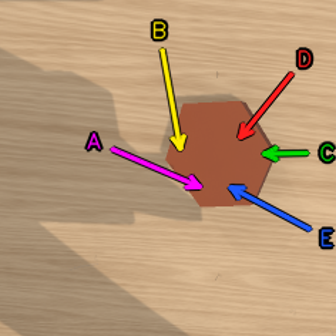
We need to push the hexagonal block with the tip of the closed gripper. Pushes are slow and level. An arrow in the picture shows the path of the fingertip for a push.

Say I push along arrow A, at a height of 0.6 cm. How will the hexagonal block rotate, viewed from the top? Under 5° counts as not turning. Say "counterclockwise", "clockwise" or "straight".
counterclockwise
